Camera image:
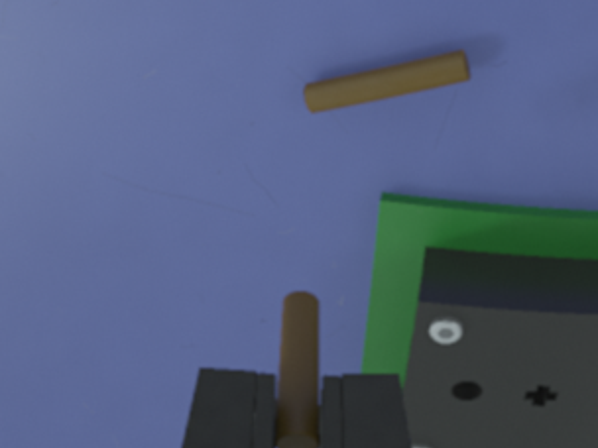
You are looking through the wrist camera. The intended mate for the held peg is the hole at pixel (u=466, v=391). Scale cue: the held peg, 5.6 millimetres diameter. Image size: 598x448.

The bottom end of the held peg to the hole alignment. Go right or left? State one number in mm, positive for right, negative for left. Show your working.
Tip at [301, 302], hole at [466, 391]
Gap along the axis ≈ 15.2 mm
Pushed straight in, it lands at [319, 243]
Its miss has a component of 168.6 px left
Scale that way ≈ 5.76 px/mm
Offset = 168.6 / 5.76 = 29.3 mm
Answer: 29.3
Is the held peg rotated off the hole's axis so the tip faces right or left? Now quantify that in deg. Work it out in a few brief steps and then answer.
Tip at [301, 302]
20 mm back along its center line: [298, 399]
If it were straight, that would be at [270, 397]
The difference has a component of 28.1 px right
At about 7.72 px/mm, that's 28.1 / 7.72 = 3.6 mm
Its rear end leans asin(3.6 / 20) = 10° that way, so its tip points left
Answer: 10° left
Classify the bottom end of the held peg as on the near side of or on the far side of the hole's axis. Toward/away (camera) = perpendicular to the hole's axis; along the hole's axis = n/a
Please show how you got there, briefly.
Tip at [301, 302], hole at [466, 391]
Gap along the axis ≈ 15.2 mm
Pushed straight in, it lands at [319, 243]
Its miss has a component of 127.5 px to the near side
Scale that way ≈ 3.98 px/mm
Offset = 127.5 / 3.98 = 32.0 mm
Answer: near side
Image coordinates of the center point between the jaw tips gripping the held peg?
[298, 396]
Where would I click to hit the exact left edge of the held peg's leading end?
[282, 301]
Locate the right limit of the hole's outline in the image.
[482, 392]
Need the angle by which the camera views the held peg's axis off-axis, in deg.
42
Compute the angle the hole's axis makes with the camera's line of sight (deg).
48
